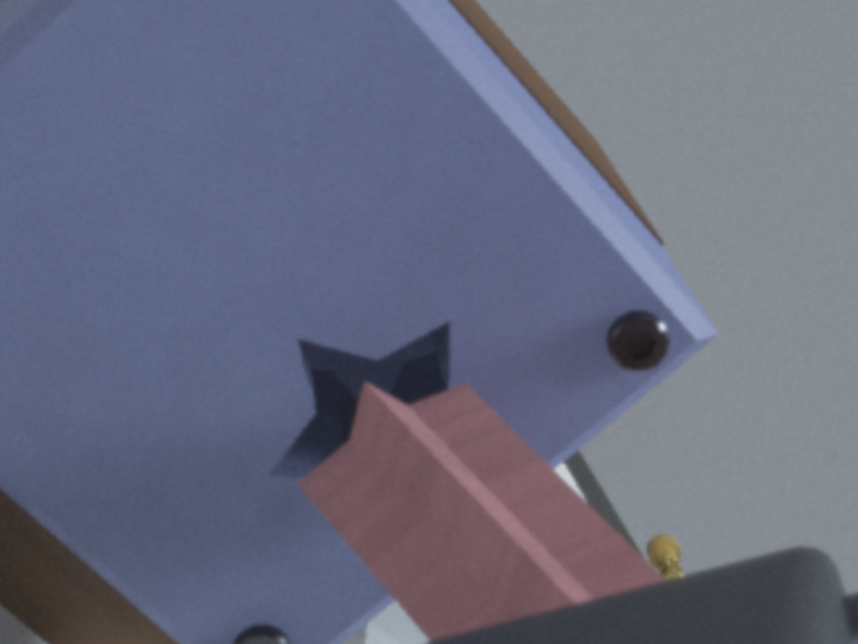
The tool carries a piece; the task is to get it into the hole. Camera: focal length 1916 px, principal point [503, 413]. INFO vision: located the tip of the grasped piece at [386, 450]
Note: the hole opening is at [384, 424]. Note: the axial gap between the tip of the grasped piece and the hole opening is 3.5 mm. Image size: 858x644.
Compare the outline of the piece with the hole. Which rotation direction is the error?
Clockwise
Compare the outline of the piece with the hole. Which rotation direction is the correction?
Counterclockwise
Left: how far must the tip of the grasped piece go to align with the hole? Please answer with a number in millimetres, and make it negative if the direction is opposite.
-0.3
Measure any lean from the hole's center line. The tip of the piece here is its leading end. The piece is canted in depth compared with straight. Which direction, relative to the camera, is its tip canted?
Toward the camera
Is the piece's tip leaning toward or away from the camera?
It's leaning toward the camera.
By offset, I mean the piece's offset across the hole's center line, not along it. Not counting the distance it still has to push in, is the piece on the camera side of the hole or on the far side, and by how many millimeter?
On the far side, 0.8 mm.
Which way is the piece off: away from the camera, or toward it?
away
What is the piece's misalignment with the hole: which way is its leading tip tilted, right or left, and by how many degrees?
Left, 22 degrees
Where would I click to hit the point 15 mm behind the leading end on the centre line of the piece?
[477, 549]
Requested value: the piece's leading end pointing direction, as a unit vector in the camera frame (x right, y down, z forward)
[-0.53, -0.52, 0.68]
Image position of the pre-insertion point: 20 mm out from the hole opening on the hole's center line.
[405, 530]
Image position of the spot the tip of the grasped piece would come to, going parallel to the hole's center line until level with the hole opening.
[383, 433]
